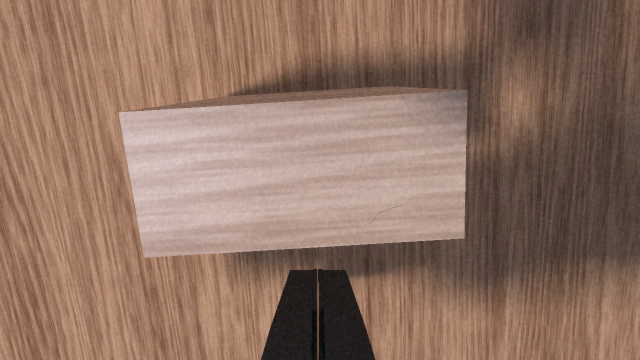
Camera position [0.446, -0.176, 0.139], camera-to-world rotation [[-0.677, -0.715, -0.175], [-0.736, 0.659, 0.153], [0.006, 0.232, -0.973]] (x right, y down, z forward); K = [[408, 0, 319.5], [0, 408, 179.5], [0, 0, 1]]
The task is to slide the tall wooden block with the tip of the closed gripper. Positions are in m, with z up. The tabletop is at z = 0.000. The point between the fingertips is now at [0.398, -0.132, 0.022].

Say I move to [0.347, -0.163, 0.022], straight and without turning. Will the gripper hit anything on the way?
No.

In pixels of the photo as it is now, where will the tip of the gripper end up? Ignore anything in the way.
[494, 341]

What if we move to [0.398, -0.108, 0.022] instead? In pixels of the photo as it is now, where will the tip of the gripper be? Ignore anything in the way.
[263, 339]

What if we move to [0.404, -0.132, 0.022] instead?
[304, 280]
